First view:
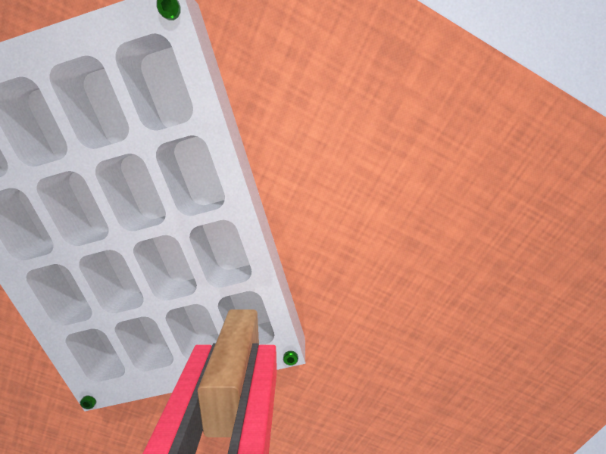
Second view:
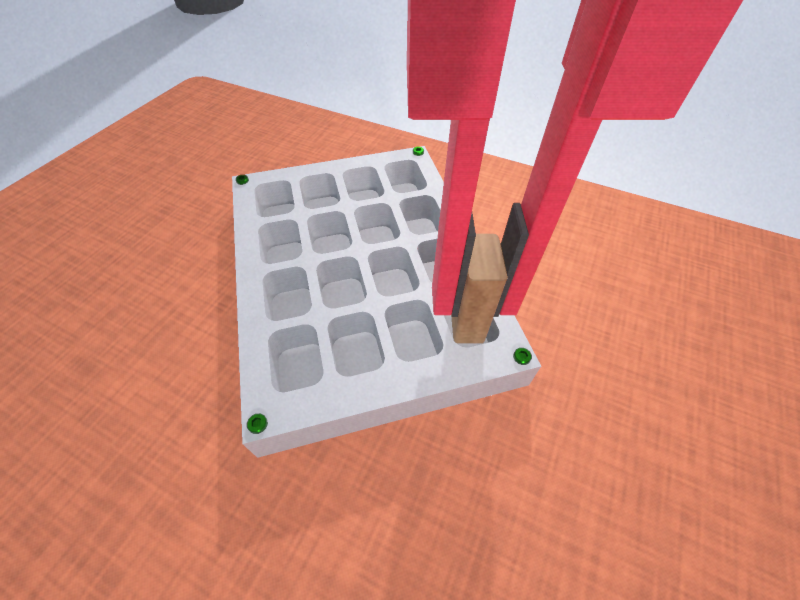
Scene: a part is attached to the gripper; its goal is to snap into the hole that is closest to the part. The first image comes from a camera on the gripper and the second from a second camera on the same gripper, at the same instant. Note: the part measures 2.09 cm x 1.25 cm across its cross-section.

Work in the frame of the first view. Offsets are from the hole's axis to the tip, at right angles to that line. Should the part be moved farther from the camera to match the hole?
No
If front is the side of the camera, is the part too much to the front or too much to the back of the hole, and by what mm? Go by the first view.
Too much to the back, 3.7 mm.
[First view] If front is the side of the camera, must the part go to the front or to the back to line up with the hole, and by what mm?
To the front, 3.7 mm.
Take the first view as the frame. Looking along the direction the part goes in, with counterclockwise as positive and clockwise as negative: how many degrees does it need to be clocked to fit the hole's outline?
15.1°
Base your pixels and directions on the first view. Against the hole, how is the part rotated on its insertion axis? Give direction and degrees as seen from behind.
Clockwise 15.1°
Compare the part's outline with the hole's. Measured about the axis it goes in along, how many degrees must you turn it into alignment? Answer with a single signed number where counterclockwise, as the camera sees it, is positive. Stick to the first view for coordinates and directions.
+15.1 degrees
